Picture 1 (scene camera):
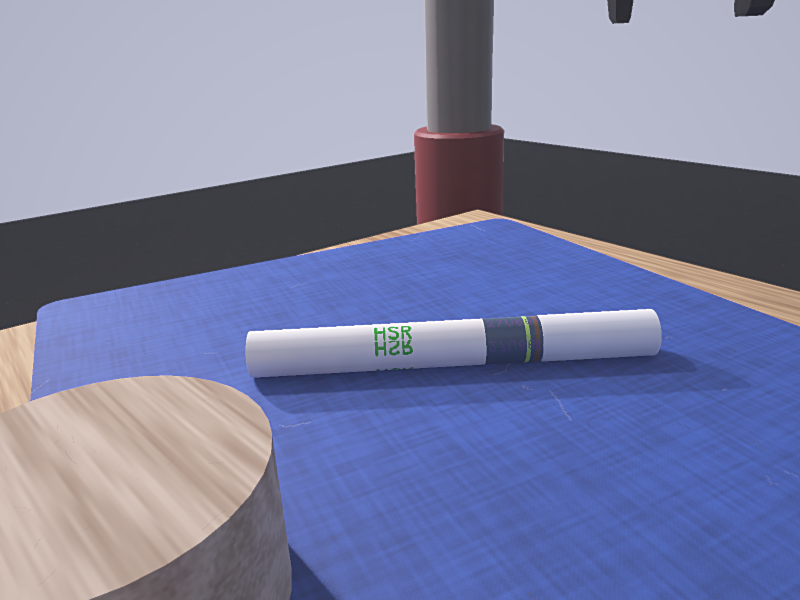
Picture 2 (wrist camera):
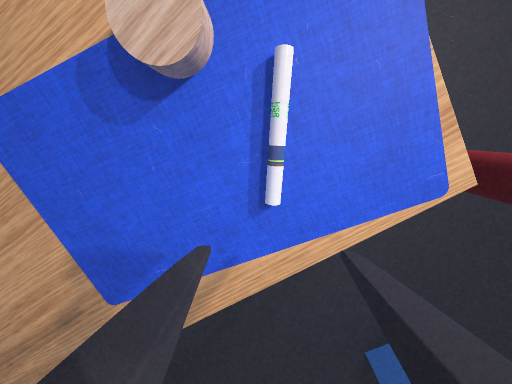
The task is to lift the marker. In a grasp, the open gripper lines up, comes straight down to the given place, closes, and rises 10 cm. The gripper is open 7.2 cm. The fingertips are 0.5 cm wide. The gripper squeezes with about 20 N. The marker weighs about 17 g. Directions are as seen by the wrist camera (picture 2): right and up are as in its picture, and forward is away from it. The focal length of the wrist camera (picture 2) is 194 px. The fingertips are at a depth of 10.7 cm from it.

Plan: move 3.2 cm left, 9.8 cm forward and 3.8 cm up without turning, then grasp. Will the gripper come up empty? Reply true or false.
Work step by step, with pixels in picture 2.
Open fingertips: (202, 186) and (270, 188)
Their height above the table: 0.4 cm
Way in: a finger hits the marker at (274, 189).
Answer: true

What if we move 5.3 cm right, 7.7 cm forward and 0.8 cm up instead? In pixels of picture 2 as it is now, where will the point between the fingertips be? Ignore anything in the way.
(322, 218)

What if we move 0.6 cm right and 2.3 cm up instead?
(286, 210)

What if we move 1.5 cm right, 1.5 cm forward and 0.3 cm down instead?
(296, 249)

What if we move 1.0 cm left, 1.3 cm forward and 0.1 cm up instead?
(257, 242)

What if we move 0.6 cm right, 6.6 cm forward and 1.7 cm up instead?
(275, 210)

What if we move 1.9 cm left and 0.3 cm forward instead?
(242, 249)

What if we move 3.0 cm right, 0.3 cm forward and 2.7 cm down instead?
(327, 295)

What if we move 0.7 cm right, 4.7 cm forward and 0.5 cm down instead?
(278, 239)
